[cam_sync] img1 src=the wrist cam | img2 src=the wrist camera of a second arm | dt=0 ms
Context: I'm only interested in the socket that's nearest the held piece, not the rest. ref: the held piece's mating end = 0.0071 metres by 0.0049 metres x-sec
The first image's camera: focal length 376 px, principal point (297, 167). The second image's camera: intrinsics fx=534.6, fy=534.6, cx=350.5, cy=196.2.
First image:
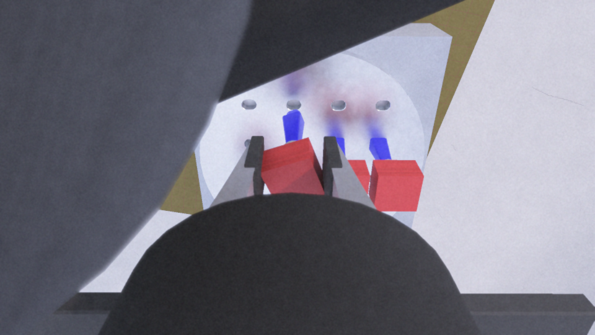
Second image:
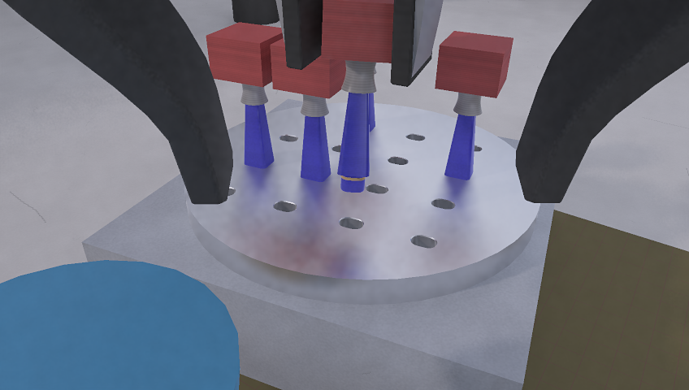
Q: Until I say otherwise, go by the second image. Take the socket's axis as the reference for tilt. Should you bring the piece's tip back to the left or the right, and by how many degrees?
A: The right, 2°

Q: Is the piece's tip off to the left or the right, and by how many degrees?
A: The left, 2°

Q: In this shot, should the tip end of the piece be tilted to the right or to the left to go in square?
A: It should be tilted to the right.

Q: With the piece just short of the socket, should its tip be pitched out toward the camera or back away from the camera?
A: Back away from the camera

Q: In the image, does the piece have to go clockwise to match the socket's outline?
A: Yes.

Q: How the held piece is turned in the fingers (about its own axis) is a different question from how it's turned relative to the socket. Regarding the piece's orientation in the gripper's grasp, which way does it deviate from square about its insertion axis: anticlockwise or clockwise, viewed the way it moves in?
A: Anticlockwise
